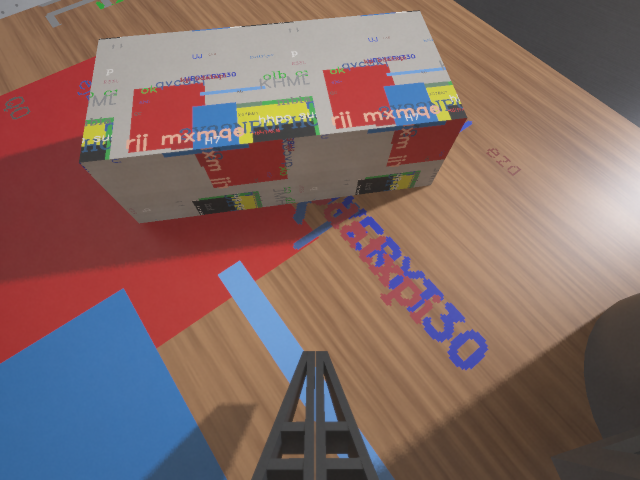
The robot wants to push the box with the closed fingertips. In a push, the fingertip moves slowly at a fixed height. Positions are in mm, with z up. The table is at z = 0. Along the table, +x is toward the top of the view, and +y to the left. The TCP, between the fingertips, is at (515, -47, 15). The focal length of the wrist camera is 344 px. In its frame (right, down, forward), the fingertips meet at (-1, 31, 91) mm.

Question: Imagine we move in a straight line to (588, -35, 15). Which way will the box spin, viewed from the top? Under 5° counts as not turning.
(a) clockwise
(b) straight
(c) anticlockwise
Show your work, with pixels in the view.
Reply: The push goes from (315, 356) to (282, 139).
In the view, it goes mostly up.
The center of mass is at (278, 117). Projected to the push's height, it's at (278, 122).
The push's line passes through the center of mass.
Pushing up, through the center of mass, slides it with almost no turn.
Answer: b
